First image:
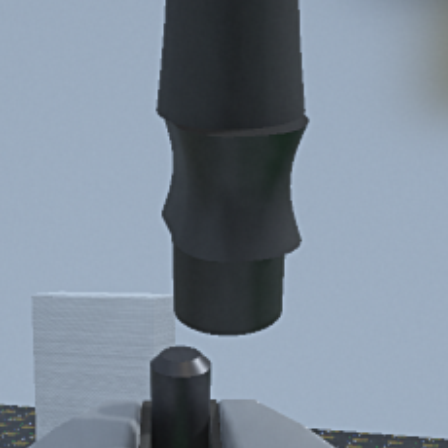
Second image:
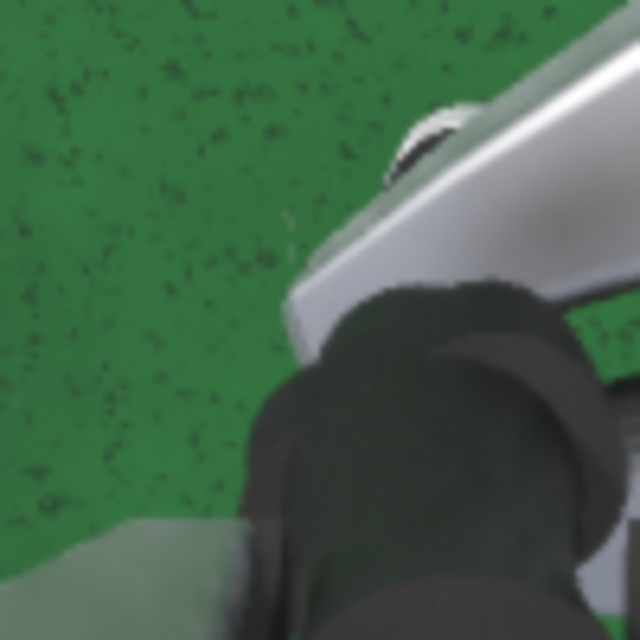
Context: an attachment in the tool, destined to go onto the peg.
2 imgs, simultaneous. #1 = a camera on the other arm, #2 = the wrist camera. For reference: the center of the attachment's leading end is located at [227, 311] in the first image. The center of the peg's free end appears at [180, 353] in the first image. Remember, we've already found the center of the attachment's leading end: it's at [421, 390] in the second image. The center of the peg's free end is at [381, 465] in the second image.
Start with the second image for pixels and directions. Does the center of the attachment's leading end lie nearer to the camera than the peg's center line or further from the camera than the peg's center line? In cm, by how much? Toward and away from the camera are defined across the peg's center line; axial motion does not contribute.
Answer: 0.75 cm nearer
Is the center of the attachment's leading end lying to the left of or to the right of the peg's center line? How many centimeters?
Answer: 0.09 cm right
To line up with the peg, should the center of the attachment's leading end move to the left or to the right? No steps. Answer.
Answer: Left
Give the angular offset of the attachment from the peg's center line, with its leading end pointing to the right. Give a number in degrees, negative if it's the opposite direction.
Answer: -5
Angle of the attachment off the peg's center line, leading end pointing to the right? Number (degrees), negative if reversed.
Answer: -5
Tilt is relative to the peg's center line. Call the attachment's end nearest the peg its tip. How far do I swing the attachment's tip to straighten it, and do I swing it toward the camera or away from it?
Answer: 2°, toward the camera
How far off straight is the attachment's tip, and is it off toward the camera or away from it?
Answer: 2°, away from the camera
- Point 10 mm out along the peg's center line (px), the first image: [181, 278]
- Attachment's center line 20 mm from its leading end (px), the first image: [230, 139]
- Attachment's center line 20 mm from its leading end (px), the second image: [431, 486]
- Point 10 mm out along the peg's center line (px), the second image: [365, 514]
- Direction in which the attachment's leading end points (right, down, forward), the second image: [-0.06, -0.31, 0.95]
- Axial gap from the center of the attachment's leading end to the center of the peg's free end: 0.78 cm
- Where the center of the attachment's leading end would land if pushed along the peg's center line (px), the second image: [431, 357]
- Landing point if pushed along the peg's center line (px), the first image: [225, 371]
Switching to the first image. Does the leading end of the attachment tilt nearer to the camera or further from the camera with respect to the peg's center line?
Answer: Further
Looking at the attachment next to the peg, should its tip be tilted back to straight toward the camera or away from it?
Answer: Its tip should be tilted back toward the camera.
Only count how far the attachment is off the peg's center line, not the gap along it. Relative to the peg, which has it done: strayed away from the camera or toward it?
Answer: toward
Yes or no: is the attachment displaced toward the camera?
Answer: Yes
